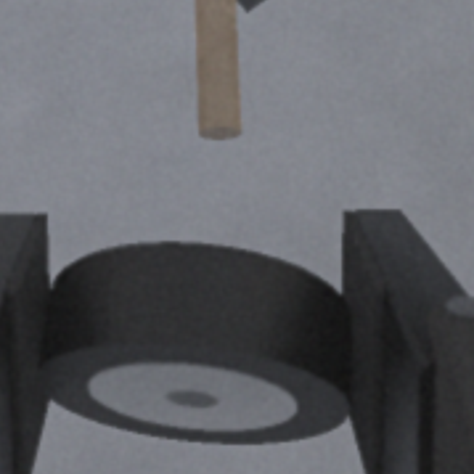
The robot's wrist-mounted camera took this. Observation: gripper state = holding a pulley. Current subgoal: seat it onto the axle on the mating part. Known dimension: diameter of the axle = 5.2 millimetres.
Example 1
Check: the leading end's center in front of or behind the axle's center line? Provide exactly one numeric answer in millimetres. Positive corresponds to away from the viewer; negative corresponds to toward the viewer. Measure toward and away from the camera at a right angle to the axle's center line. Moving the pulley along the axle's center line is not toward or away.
+3.1
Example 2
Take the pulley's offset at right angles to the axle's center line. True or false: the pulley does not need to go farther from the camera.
True
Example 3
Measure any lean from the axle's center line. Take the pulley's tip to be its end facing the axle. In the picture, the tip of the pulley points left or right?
right
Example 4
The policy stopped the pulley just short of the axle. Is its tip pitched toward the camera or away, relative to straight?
Its tip is pitched away from the camera.
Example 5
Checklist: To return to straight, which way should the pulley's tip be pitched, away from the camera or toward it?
The tip should be pitched 11.5° toward the camera.
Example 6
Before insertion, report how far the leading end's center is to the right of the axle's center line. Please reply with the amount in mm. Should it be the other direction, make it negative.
-2.8
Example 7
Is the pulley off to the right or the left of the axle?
It's off to the left.
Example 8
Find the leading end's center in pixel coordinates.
[201, 301]
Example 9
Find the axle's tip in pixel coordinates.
[220, 133]
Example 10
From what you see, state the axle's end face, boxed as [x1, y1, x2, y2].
[198, 126, 242, 139]
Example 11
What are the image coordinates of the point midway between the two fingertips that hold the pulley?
[195, 300]
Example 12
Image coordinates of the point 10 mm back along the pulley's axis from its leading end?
[193, 388]
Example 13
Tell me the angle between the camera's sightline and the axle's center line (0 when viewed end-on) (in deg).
72.3
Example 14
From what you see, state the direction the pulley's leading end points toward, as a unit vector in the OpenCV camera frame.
[0.10, -0.83, 0.55]
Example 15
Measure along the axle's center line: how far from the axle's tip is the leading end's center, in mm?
19.0 mm
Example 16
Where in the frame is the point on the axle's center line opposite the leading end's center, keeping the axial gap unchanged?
[226, 296]
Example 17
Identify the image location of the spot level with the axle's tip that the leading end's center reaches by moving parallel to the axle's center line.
[196, 142]
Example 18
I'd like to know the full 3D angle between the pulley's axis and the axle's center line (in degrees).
13.3
